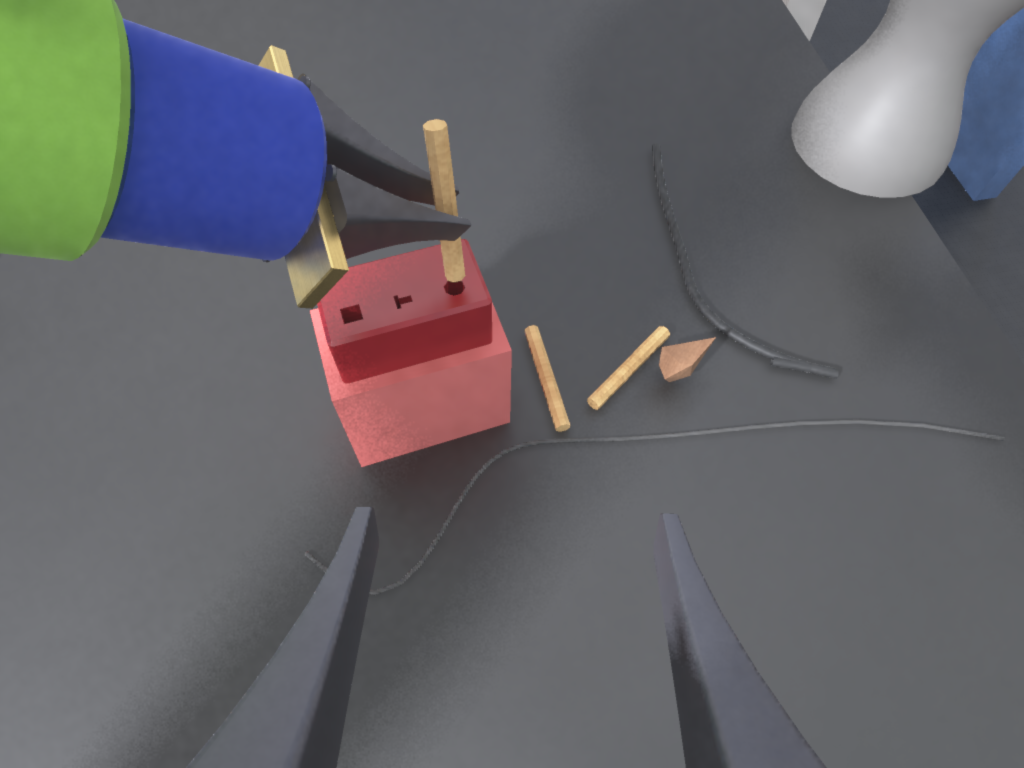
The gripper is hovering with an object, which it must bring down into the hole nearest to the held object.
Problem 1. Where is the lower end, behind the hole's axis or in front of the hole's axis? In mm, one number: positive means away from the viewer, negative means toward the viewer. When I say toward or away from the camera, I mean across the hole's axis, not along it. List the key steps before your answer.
Lower end at (455, 275), hole at (454, 287)
Gap along the axis ≈ 7.6 mm
Pushed straight in, it lands at (456, 286)
Its miss has a component of 0.3 px away from the viewer
Scale that way ≈ 1.83 px/mm
Offset = 0.3 / 1.83 = 0.2 mm
Answer: 0.2

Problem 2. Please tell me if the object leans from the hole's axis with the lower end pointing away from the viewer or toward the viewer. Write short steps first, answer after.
Lower end at (455, 275)
50 mm back along its center line: (441, 170)
If it were straight, that would be at (447, 189)
The difference has a component of 21.7 px away from the viewer
At about 1.96 px/mm, that's 21.7 / 1.96 = 11.1 mm
Its upper end leans asin(11.1 / 50) = 13° that way, so its lower end points toward the viewer
Answer: toward

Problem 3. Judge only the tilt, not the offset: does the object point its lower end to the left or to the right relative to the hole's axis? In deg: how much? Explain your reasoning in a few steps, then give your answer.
Lower end at (455, 275)
50 mm back along its center line: (441, 170)
If it were straight, that would be at (447, 189)
The difference has a component of 4.4 px to the left
At about 2.72 px/mm, that's 4.4 / 2.72 = 1.6 mm
Its upper end leans asin(1.6 / 50) = 2° that way, so its lower end points to the right
Answer: right, 2 deg
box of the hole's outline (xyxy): [444, 279, 464, 295]
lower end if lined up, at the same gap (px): (453, 276)
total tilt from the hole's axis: 13 deg
